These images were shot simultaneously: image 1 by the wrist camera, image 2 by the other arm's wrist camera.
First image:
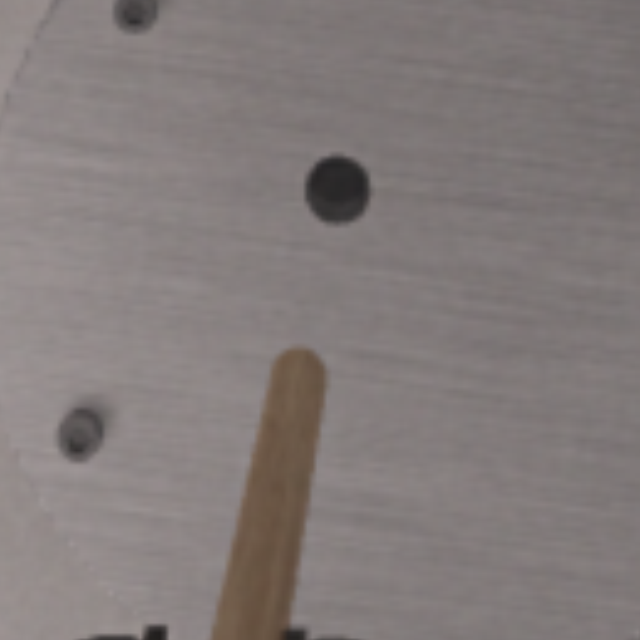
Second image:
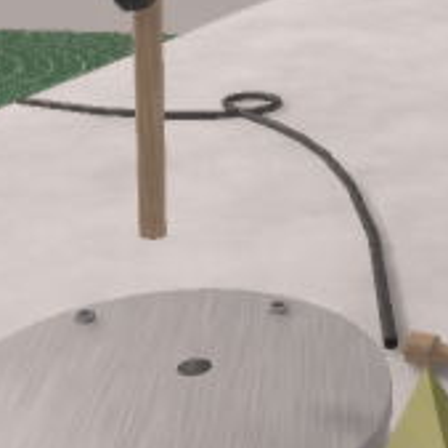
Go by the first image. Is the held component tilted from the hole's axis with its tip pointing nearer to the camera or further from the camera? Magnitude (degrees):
6 degrees further

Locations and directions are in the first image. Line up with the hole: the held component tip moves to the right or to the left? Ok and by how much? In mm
3 mm right

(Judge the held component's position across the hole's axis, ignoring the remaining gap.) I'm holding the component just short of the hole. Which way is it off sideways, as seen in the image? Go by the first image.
Left.

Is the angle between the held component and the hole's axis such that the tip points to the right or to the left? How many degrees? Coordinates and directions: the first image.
3 degrees right

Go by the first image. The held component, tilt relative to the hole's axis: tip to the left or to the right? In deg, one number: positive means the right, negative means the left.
3

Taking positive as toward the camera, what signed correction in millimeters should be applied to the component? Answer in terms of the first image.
+5 mm

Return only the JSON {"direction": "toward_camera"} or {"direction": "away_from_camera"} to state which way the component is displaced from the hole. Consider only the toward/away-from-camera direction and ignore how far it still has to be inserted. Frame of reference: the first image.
{"direction": "away_from_camera"}
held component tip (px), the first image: (298, 378)
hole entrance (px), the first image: (337, 190)
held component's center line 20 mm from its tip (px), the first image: (279, 478)
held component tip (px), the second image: (152, 235)
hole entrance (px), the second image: (194, 367)
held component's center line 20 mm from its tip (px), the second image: (150, 136)
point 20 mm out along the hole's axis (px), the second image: (183, 281)
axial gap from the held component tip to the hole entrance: 29 mm
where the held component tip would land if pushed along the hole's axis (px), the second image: (170, 361)
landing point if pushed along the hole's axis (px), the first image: (305, 238)
